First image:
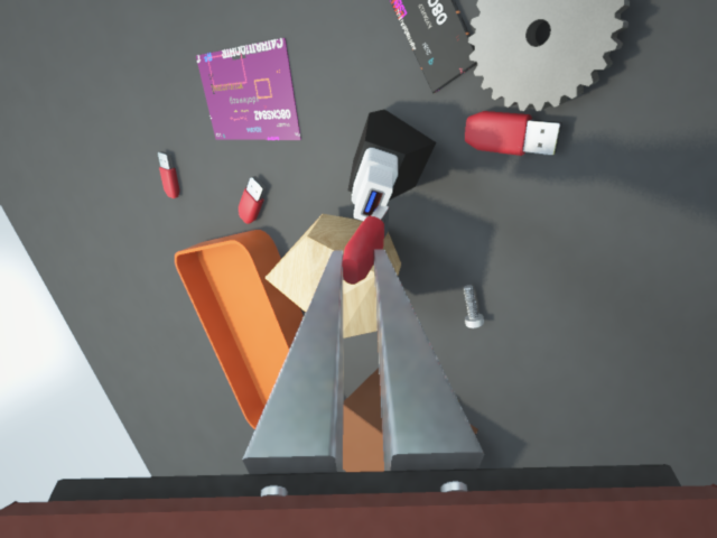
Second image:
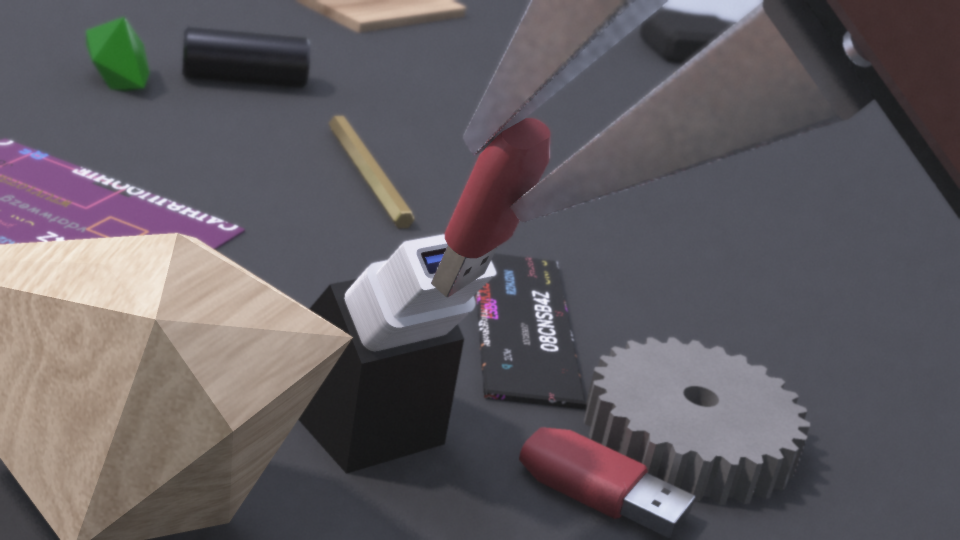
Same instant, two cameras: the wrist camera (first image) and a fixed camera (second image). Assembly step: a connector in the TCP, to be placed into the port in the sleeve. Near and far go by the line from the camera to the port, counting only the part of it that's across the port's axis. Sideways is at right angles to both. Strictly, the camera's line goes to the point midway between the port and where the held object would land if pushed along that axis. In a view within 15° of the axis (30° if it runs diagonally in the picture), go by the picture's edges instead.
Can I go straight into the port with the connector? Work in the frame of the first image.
No. Tilt the connector's tail end 16 deg right and 4 deg to the far side, pivoting on its tip. Twist it 18 deg clockwise, as seen from its tail end. Move the connector 5 mm left and 4 mm to the near side. Then guide it straight in.
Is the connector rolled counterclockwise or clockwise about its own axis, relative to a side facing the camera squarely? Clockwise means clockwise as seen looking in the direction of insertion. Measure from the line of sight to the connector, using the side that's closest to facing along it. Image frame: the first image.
counterclockwise
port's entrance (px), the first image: (372, 203)
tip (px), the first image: (383, 218)
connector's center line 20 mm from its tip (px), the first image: (367, 244)
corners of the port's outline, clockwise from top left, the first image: (371, 189), (383, 193), (373, 217), (362, 214)
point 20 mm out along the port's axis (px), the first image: (369, 233)
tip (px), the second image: (457, 278)
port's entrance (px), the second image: (450, 258)
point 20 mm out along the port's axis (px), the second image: (498, 209)
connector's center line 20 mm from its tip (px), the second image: (492, 204)
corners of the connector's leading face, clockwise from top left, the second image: (429, 283), (468, 259), (485, 274), (446, 298)
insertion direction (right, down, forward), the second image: [-0.47, 0.45, 0.76]
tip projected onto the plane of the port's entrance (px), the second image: (449, 287)
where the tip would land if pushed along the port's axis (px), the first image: (383, 213)
